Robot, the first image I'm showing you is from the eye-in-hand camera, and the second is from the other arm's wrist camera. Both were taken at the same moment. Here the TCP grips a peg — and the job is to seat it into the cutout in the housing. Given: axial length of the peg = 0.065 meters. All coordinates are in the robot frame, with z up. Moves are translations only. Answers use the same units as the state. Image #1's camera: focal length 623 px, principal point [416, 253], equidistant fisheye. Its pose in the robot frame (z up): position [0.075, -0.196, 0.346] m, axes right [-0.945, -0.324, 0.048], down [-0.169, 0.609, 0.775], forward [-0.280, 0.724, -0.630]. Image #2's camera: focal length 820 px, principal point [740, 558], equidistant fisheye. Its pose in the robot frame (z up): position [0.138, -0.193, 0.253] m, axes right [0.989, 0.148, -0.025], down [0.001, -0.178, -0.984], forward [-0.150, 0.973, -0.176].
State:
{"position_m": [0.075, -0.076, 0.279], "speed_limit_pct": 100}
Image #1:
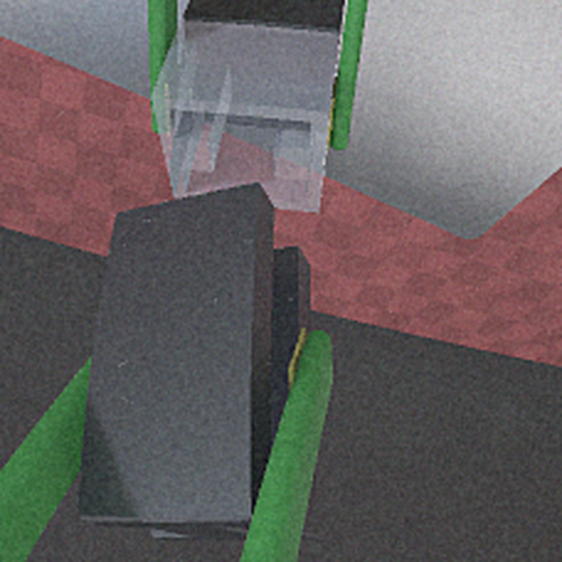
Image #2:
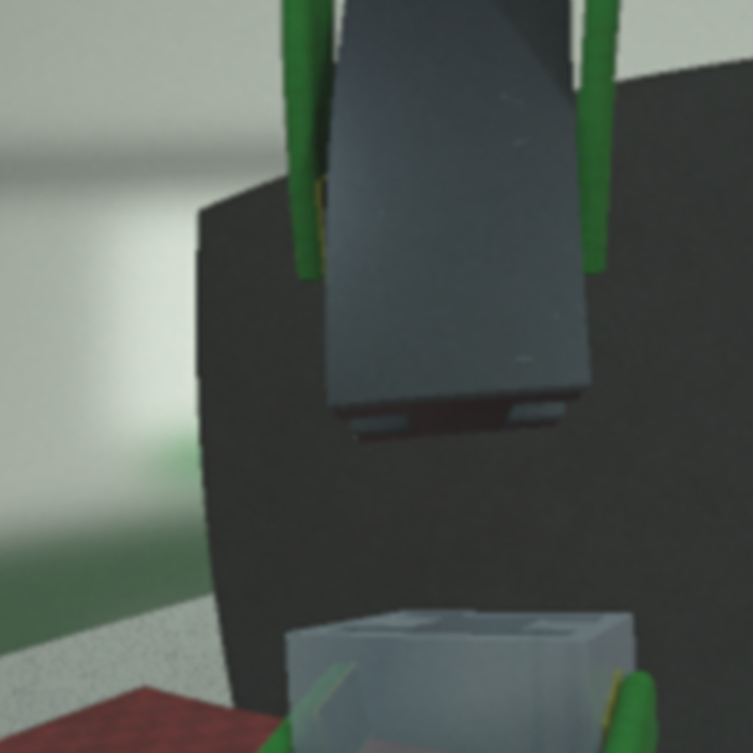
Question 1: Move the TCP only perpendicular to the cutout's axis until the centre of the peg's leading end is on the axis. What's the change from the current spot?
[-0.002, 0.010, -0.002]
